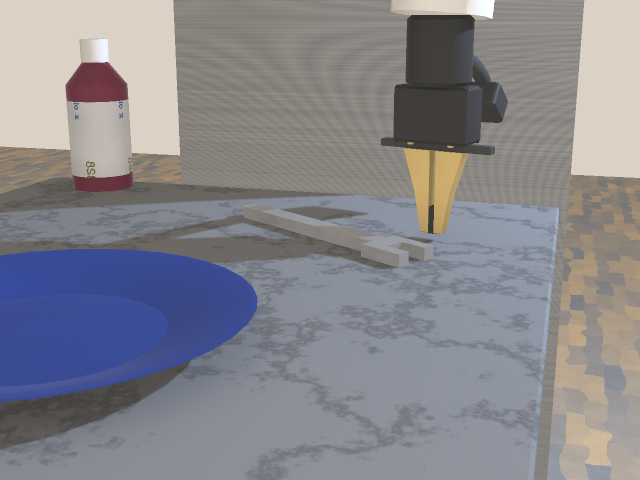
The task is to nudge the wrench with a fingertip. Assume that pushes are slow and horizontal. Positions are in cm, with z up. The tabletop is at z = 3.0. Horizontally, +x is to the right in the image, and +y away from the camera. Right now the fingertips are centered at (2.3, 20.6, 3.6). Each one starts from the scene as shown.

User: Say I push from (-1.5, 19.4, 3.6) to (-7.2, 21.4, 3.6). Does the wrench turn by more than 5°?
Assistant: No

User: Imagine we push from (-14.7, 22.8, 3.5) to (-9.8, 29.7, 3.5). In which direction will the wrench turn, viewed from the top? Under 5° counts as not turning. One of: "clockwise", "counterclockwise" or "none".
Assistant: clockwise

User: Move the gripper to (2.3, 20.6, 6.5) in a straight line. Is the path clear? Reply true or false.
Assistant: true

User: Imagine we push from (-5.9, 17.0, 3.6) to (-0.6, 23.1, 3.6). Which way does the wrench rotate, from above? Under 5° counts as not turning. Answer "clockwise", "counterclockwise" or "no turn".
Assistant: counterclockwise

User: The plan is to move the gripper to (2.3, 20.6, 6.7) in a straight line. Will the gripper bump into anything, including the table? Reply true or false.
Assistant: false
